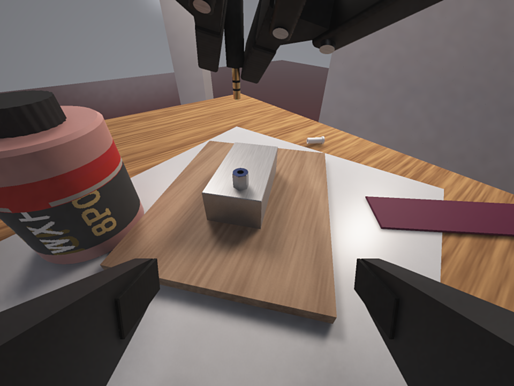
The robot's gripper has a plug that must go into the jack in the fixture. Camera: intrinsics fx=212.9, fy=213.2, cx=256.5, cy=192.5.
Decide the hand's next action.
It's lined up and straight, so slide it straight in.

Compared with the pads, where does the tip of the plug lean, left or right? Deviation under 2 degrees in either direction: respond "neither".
Right
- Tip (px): (237, 99)
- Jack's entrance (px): (240, 172)
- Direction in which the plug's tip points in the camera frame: [-0.01, 0.78, 0.63]
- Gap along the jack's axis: 42.3 mm
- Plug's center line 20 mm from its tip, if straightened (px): (234, 50)
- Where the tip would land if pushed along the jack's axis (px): (240, 172)
